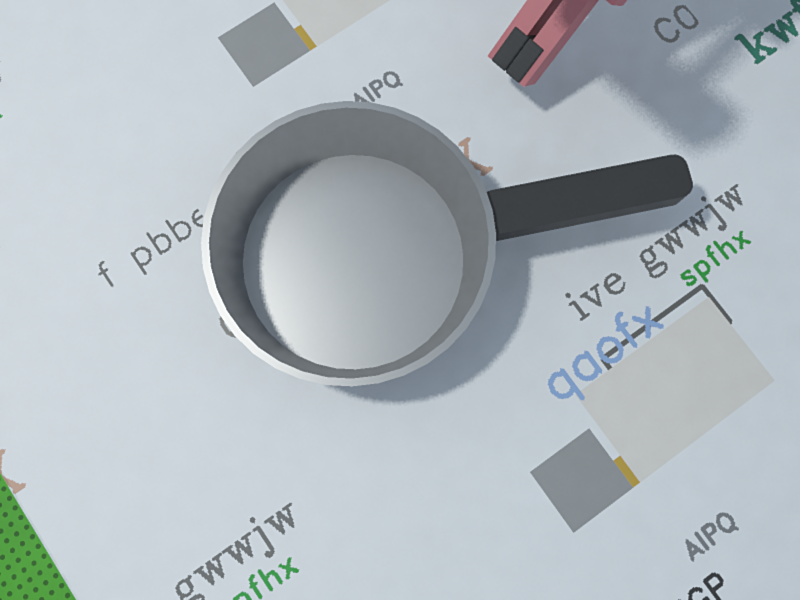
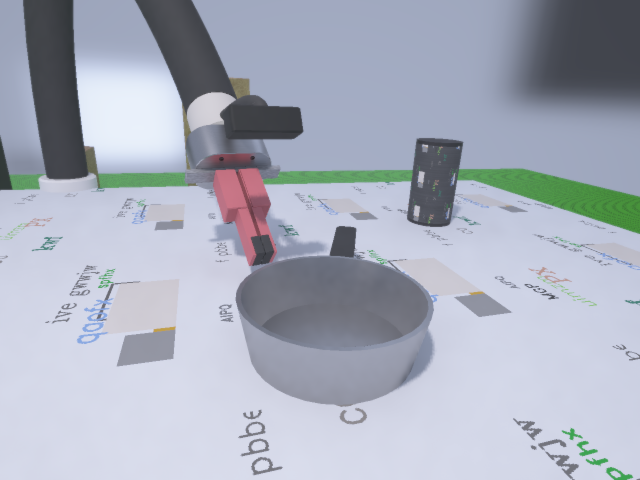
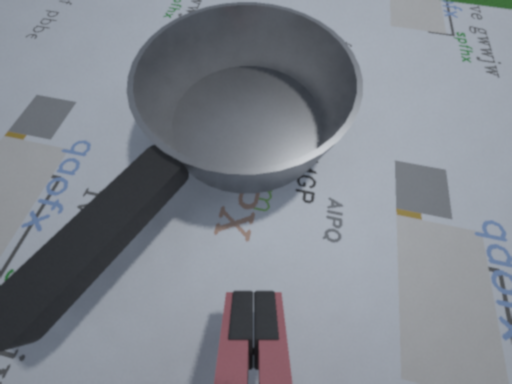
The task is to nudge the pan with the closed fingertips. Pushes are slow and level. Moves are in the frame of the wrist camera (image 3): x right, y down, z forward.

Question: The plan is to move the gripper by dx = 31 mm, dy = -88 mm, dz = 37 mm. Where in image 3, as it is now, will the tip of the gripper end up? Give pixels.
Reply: (303, 137)

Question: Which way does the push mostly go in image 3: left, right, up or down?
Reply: up

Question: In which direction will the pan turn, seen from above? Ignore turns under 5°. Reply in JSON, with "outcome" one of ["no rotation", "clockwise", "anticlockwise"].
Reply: {"outcome": "anticlockwise"}
